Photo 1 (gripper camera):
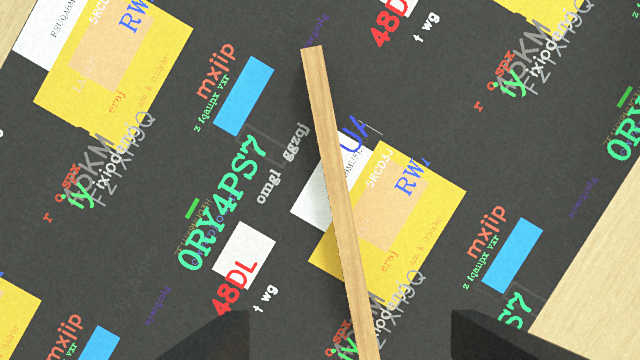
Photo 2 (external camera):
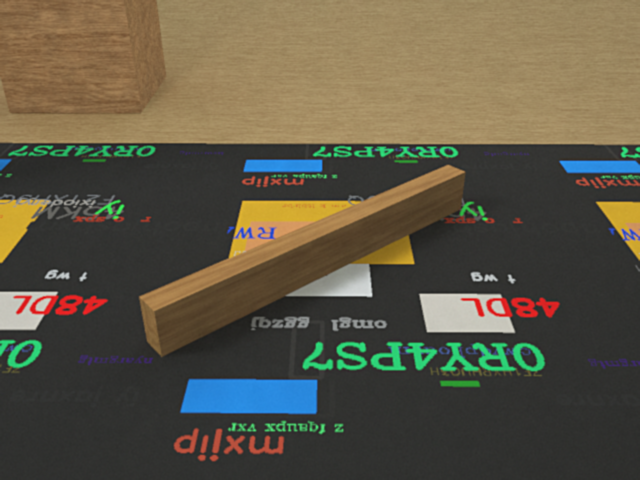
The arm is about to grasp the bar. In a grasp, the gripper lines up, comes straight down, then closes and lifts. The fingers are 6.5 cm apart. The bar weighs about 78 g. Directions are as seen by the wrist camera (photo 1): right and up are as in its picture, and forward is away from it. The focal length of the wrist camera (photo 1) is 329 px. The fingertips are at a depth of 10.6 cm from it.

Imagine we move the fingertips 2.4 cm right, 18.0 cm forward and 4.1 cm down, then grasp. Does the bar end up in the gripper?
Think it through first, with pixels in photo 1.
Open fingertips: (321, 283) and (396, 283)
Their height above the table: 0.6 cm
Way in: clear.
The fingers overlap it by 2.5 cm from their tips.
Width at the pads: 2.1 cm
Once gripped, the pads press on it head-on.
Weight: about 78 g
Center of mass: (340, 207), 7.0 cm horizontally from the middle of where it's gripped
The pads can hold that.
Answer: Yes.
